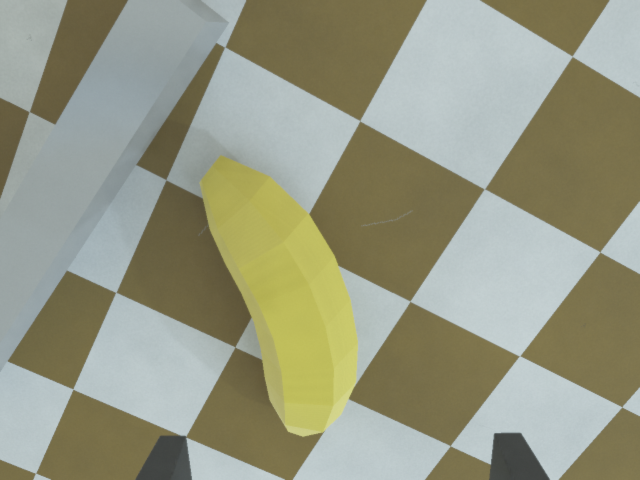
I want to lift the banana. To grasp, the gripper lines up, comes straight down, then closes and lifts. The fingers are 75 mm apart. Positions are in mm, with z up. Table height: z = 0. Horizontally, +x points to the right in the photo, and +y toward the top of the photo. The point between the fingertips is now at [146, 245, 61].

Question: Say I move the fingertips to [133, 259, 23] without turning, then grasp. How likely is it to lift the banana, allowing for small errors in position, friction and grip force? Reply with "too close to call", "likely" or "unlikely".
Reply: too close to call

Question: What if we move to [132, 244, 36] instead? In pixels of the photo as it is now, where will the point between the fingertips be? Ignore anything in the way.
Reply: [291, 404]

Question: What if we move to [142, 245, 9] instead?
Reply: [325, 351]

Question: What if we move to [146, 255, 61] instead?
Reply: [339, 431]

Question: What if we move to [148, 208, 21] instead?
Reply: [342, 465]

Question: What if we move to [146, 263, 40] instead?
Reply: [339, 355]

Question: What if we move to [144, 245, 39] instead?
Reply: [330, 408]
